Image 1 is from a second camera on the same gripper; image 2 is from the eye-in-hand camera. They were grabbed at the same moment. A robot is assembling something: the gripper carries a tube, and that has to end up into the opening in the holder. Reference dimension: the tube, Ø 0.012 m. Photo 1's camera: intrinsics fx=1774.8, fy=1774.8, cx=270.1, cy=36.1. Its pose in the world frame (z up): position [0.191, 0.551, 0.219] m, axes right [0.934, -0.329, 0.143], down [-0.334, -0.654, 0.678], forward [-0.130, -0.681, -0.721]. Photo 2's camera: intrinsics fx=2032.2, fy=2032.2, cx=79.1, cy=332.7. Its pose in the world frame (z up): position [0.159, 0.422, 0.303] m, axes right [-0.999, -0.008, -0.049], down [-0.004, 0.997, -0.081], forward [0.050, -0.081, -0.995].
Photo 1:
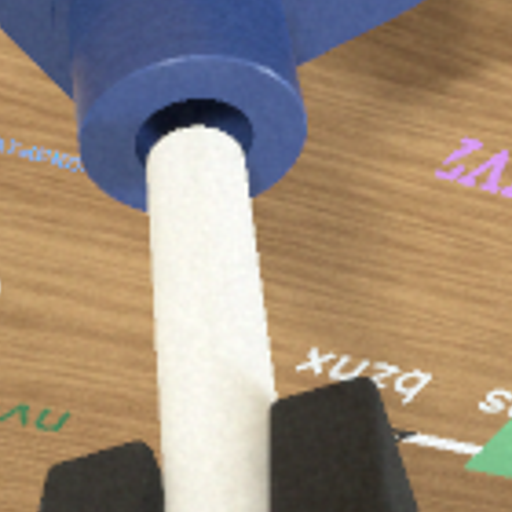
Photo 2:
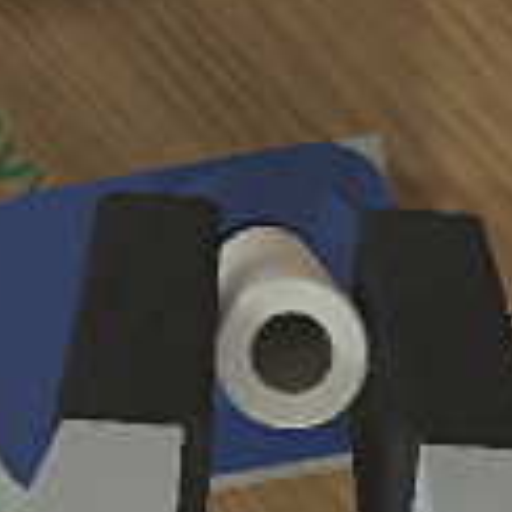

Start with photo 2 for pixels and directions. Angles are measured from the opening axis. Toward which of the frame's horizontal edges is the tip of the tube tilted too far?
Toward the top edge

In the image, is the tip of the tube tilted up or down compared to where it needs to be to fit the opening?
up

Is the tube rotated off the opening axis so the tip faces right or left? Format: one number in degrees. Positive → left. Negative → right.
-1

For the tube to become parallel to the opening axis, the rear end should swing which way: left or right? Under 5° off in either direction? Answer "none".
none
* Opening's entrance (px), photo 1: x=194, y=140
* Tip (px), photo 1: x=195, y=166
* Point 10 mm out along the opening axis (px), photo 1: x=203, y=201
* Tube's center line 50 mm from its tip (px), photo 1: x=224, y=474
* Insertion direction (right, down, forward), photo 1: [-0.14, -0.68, 0.72]
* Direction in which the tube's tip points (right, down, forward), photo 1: [-0.09, -0.54, 0.84]
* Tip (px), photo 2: x=264, y=279
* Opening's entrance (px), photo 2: x=260, y=283
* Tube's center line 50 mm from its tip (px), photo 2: x=280, y=322
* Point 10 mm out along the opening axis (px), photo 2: x=263, y=274
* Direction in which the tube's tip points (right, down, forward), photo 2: [0.06, -0.10, 0.99]
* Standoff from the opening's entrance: 4 mm
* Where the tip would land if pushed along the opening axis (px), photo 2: x=263, y=283
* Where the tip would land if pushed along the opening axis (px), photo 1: x=192, y=142
